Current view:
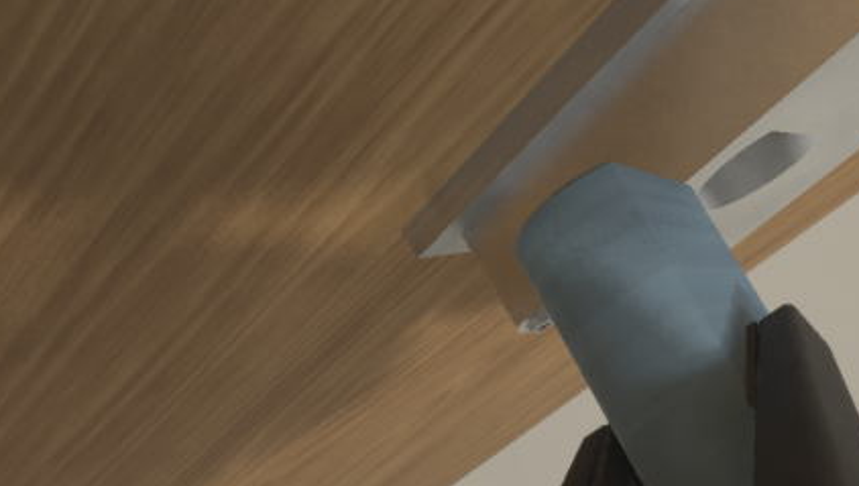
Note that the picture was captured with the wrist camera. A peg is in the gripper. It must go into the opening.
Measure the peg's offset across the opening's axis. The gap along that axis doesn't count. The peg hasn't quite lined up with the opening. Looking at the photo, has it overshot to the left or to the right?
It has overshot to the left.

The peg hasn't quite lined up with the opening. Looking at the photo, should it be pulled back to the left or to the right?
It should be pulled back to the right.

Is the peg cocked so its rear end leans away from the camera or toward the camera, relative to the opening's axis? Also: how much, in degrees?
toward, 3 degrees

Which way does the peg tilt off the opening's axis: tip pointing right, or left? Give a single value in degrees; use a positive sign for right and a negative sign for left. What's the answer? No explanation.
1

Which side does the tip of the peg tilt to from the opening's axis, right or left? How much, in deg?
right, 1 degree

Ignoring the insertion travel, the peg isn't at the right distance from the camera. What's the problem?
It's too close to the camera.

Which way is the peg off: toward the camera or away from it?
Toward the camera, 34 mm.

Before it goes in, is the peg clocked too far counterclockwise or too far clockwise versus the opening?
clockwise

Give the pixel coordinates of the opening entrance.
(762, 164)

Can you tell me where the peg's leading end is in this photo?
(608, 205)

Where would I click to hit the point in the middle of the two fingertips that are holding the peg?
(702, 392)

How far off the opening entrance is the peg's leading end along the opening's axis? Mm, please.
2 mm

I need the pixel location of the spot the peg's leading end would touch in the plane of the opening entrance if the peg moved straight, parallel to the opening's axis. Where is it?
(602, 194)
